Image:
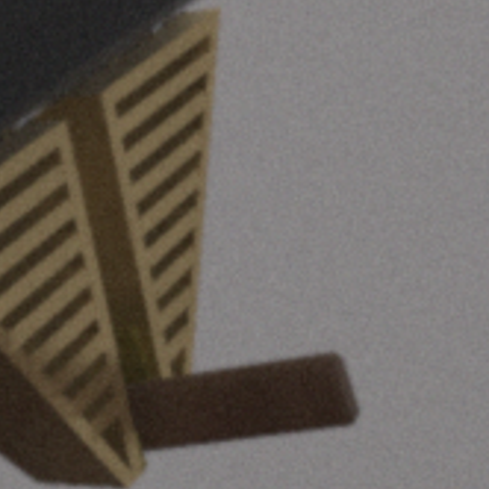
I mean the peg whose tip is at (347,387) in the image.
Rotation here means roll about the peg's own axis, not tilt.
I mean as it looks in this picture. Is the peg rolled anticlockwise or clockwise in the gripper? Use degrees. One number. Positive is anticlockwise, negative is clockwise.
-9

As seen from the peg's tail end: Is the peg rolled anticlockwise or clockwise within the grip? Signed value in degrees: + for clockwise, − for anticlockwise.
-9

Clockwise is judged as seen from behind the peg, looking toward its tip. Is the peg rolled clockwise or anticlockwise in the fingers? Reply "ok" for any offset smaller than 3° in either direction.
anticlockwise
